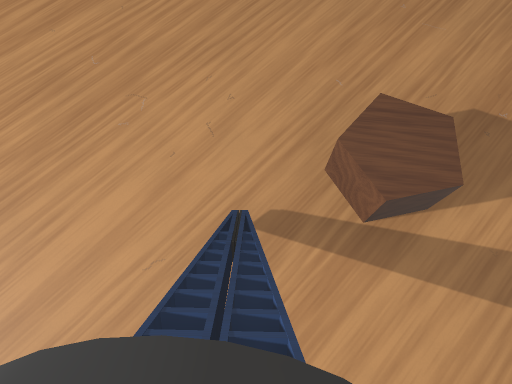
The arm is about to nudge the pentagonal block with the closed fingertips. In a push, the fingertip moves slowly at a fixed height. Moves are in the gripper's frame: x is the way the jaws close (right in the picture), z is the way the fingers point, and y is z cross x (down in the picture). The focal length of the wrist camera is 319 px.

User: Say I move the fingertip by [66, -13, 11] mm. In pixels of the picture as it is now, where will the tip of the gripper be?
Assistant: [366, 189]

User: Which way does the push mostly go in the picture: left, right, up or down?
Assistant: right

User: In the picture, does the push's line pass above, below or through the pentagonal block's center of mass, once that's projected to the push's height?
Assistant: Below it

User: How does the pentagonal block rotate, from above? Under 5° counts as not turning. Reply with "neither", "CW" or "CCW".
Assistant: CCW

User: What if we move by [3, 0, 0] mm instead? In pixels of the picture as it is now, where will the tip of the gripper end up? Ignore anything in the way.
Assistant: [246, 218]

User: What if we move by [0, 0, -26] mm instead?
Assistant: [235, 242]
